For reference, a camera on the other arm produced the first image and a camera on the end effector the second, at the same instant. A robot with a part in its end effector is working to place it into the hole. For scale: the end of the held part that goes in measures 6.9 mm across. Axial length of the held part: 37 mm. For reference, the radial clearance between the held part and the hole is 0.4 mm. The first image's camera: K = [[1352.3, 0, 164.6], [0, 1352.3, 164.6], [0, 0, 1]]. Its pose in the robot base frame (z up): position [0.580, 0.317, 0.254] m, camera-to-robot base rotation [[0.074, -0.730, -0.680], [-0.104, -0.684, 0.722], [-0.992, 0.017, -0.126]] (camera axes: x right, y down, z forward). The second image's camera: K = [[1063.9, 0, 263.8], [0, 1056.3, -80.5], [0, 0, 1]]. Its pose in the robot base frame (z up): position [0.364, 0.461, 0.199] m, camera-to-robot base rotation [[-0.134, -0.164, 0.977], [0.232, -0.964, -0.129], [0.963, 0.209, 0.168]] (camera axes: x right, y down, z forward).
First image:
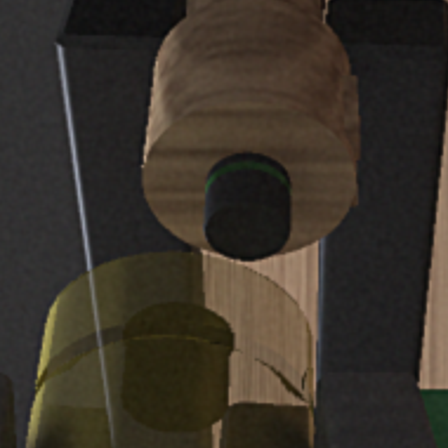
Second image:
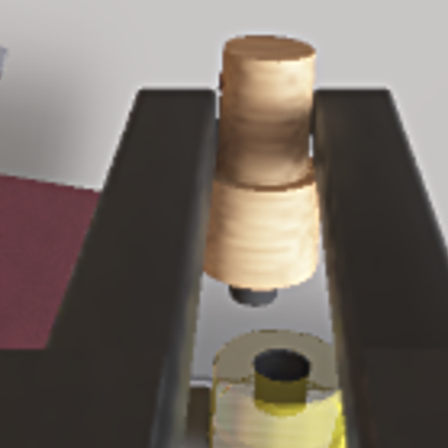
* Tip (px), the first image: (246, 232)
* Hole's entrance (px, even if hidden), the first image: (178, 339)
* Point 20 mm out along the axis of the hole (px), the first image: (191, 158)
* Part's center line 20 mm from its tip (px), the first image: (252, 74)
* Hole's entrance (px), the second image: (282, 364)
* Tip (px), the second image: (253, 294)
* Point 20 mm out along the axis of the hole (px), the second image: (292, 234)
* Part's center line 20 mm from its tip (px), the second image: (261, 162)
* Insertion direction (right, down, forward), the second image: [-0.07, 0.99, 0.16]
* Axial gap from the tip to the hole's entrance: 9.8 mm
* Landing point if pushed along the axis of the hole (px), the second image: (248, 357)
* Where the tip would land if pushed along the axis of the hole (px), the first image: (244, 328)

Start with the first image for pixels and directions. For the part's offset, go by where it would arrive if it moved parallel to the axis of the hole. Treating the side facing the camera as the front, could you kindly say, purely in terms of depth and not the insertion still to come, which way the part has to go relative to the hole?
Toward the back

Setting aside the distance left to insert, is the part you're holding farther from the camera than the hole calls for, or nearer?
Nearer

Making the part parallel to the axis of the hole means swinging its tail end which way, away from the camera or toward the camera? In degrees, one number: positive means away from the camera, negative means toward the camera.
-0.4

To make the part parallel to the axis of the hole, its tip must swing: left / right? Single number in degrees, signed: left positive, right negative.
-0.5
